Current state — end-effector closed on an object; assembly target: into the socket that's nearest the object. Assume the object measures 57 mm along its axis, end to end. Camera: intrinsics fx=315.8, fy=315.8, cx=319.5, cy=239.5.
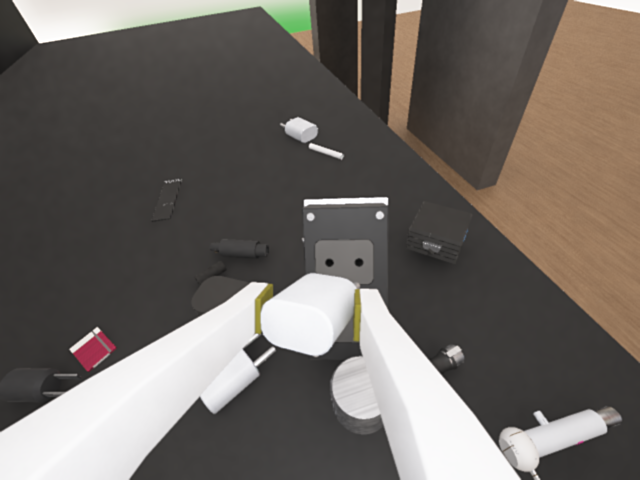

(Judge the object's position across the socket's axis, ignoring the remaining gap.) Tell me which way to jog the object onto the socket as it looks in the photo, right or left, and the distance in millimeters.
Right, 1 millimeter

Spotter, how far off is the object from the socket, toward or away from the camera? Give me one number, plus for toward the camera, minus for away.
-5 mm

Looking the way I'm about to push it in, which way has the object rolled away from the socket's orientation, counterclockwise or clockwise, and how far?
Clockwise, 3.6°.

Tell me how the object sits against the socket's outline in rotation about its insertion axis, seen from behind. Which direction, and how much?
Clockwise, 3.6 degrees

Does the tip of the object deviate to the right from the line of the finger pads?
Yes

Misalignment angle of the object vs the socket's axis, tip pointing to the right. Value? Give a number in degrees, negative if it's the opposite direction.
17.1
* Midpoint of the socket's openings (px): (344, 262)
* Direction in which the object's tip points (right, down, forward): [0.39, -0.19, 0.90]
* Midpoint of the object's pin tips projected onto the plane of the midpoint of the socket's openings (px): (341, 269)
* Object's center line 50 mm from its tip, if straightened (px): (336, 322)
